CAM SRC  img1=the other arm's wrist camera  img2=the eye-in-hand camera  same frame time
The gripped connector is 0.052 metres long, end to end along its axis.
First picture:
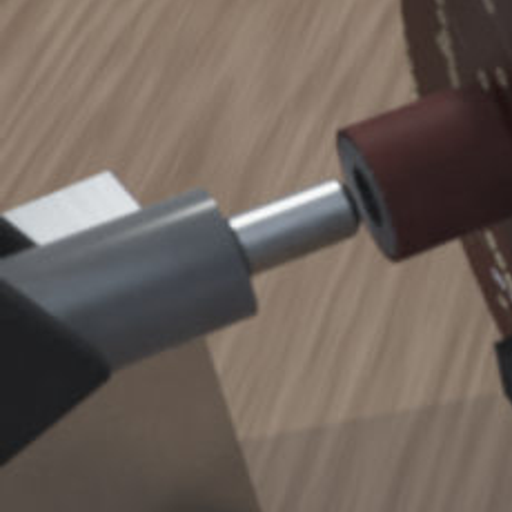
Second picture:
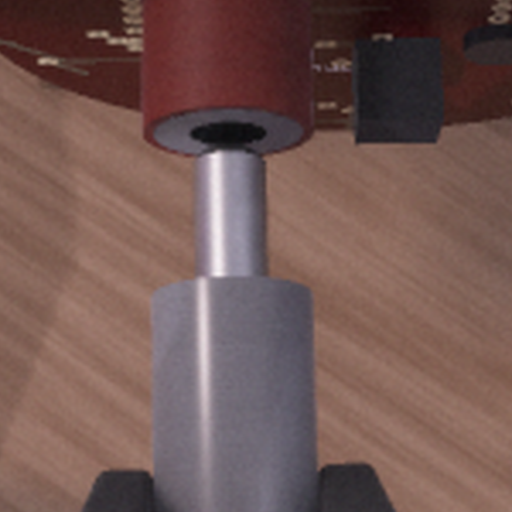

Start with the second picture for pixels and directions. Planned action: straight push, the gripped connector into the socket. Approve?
Yes. It's lined up and straight, so push it straight in.

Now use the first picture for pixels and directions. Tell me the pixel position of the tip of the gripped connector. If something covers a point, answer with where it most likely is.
(352, 204)

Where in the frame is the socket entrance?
(367, 196)

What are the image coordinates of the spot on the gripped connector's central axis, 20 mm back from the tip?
(121, 292)

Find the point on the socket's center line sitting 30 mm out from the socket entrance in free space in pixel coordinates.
(14, 331)

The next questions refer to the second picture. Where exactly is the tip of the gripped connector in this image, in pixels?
(229, 152)

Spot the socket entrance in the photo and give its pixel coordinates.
(228, 133)

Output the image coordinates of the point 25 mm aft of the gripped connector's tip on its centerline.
(236, 486)

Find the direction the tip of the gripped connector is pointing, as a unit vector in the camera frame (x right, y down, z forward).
[-0.04, -0.97, 0.24]

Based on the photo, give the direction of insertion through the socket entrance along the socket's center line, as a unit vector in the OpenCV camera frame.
[-0.04, -0.97, 0.25]

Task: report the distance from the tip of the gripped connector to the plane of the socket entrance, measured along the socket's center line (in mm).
1.4 mm

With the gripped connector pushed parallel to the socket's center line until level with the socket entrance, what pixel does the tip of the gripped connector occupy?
(228, 134)

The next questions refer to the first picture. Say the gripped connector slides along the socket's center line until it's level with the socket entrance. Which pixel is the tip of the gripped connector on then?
(367, 197)
